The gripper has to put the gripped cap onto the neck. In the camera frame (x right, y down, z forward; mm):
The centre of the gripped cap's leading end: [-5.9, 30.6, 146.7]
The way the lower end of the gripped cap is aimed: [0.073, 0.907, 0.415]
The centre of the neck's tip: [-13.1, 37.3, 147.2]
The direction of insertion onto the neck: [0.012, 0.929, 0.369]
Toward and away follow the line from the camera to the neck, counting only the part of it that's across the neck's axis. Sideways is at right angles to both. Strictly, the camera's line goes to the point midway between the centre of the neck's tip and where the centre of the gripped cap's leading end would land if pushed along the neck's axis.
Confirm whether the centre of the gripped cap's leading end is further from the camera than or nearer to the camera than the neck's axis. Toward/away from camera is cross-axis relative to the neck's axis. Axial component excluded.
further
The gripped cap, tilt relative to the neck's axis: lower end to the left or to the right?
right
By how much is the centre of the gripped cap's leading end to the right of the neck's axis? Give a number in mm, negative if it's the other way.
7
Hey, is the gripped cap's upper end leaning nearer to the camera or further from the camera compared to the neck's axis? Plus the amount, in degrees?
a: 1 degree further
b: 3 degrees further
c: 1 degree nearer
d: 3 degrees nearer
d
